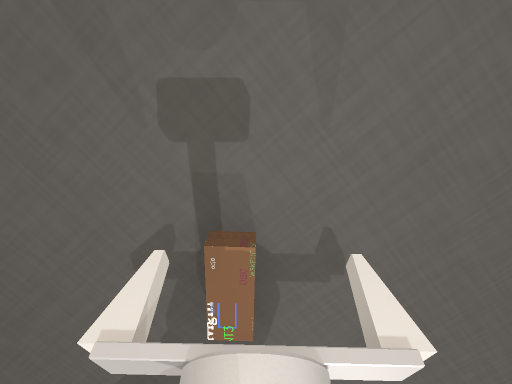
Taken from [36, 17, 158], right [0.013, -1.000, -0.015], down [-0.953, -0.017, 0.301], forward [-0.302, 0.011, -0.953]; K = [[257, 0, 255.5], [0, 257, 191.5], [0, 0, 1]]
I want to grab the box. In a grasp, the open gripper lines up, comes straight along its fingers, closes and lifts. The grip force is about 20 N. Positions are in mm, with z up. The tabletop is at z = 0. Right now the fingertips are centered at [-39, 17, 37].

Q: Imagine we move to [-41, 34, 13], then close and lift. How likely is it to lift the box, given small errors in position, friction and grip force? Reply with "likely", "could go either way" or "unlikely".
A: likely

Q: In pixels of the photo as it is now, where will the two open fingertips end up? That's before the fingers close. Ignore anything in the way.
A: [153, 237] and [308, 240]

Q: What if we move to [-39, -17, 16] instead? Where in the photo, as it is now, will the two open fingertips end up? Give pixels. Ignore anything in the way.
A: [233, 238] and [393, 241]

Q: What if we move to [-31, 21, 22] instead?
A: [168, 229] and [336, 233]

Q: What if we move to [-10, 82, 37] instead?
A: [35, 202] and [227, 206]

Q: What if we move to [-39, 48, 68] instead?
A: [70, 293] and [299, 298]

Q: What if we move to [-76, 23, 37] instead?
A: [162, 309] and [330, 313]

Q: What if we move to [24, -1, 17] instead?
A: [202, 133] and [384, 136]

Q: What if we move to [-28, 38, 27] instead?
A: [133, 227] and [307, 231]
